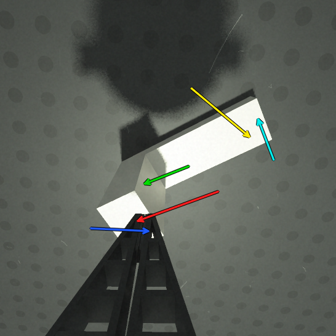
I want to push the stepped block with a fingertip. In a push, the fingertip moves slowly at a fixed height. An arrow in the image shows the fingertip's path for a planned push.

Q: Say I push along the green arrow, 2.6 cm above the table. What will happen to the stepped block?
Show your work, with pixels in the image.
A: The push goes from (188, 166) to (144, 183).
In the image, it goes mostly left.
The center of mass is at (167, 171).
The push's line passes through the center of mass.
Pushing left, through the center of mass, slides it with almost no turn.
Answer: It slides along with almost no turn.
